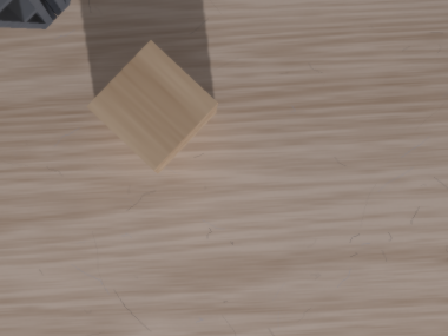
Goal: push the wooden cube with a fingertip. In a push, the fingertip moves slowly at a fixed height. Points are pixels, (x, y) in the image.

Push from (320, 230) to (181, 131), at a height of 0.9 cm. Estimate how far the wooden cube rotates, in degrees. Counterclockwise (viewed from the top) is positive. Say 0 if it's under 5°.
0
